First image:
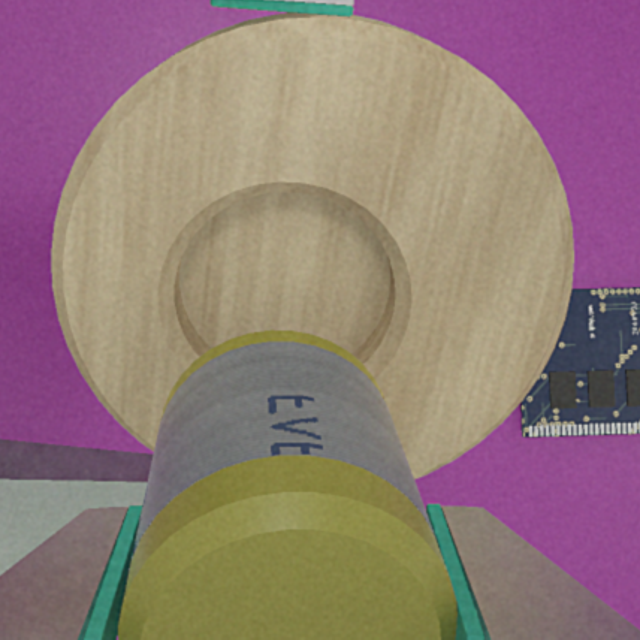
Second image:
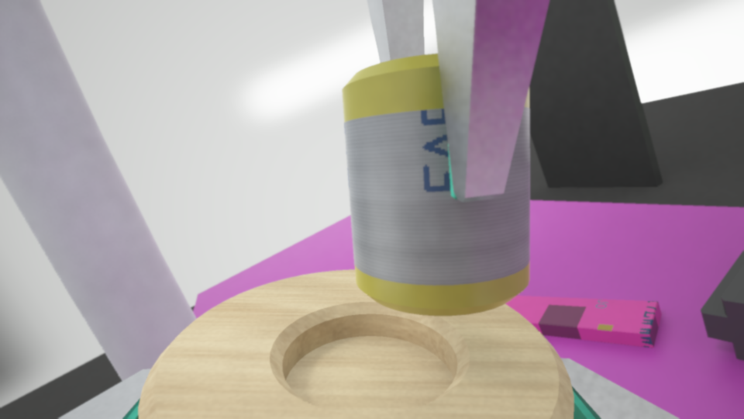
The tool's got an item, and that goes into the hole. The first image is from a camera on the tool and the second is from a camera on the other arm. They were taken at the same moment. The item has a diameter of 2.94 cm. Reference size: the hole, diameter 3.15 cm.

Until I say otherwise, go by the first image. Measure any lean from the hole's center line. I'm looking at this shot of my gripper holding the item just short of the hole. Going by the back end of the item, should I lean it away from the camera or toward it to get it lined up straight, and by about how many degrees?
Away from the camera, 3.3°

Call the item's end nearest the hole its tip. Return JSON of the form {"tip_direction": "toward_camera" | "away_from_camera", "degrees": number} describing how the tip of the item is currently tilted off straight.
{"tip_direction": "away_from_camera", "degrees": 3.3}

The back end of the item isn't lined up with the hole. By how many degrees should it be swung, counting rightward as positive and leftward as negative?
-3.1°

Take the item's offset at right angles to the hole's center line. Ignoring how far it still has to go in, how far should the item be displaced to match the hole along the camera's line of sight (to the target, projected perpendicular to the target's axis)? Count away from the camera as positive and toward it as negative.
-12 mm

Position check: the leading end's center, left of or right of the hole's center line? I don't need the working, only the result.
left

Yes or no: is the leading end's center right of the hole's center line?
no
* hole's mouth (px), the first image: [285, 304]
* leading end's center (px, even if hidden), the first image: [275, 427]
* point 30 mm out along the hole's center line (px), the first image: [284, 430]
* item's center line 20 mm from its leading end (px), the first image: [282, 529]
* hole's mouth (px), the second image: [369, 344]
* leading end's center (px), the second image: [439, 285]
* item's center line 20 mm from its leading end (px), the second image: [435, 171]
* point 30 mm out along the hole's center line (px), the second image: [369, 180]
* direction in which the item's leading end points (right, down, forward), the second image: [0.06, 0.99, 0.15]
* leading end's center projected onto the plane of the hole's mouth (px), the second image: [437, 344]
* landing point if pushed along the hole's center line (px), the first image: [276, 381]

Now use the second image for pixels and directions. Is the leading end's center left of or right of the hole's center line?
right

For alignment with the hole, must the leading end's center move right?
no
